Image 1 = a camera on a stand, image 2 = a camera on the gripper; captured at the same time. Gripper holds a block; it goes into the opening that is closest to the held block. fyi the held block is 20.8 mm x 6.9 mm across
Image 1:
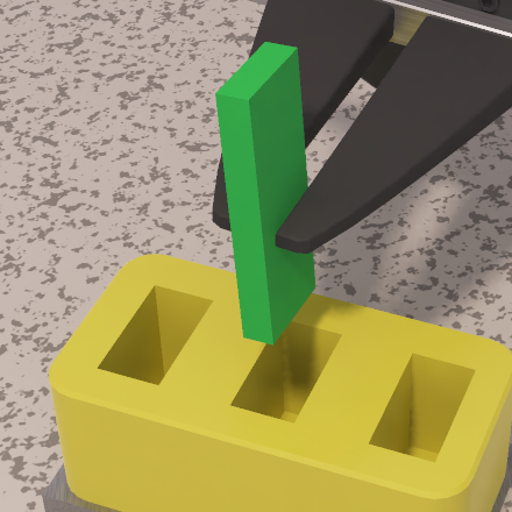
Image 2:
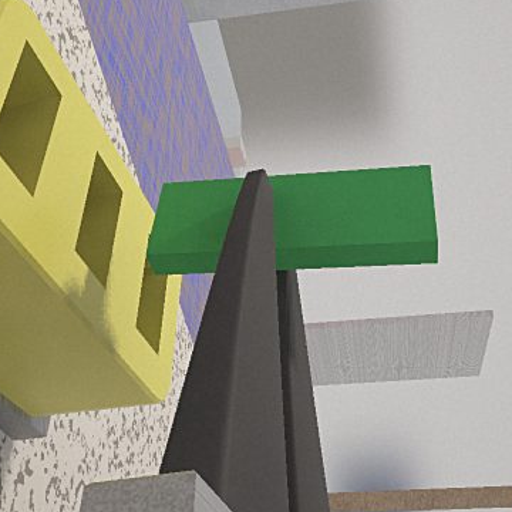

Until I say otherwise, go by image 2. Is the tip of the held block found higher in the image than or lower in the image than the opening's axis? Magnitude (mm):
4.2 mm lower
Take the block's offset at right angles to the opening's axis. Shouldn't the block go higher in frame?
Yes
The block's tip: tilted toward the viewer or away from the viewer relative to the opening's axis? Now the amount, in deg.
1° toward
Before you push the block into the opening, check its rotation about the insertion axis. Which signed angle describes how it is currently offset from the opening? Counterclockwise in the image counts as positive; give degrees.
-3°
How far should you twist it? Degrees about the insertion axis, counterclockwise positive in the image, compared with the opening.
+3
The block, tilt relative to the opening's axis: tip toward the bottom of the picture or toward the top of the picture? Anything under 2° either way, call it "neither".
up
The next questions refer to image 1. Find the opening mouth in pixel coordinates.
(287, 369)
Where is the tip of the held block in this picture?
(280, 312)
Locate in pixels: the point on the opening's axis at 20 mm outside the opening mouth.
(285, 301)
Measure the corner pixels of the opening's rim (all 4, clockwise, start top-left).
(281, 318), (342, 334), (294, 423), (229, 405)
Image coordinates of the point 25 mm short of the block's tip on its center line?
(271, 215)
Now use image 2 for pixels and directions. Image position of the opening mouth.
(101, 218)
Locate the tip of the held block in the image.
(159, 228)
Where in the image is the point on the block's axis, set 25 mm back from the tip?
(272, 221)
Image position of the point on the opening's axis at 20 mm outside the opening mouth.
(186, 204)
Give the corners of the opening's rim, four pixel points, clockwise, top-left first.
(96, 150), (123, 191), (105, 289), (74, 250)
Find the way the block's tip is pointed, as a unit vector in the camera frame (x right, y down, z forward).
[-0.98, 0.05, 0.19]
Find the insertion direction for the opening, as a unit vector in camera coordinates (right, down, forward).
[-0.97, 0.15, 0.21]
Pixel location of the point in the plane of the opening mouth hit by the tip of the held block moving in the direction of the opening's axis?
(104, 237)
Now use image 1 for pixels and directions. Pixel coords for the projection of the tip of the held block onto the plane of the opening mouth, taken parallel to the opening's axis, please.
(281, 356)
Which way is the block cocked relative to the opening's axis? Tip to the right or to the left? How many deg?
3° right
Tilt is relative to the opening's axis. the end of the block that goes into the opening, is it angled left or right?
right
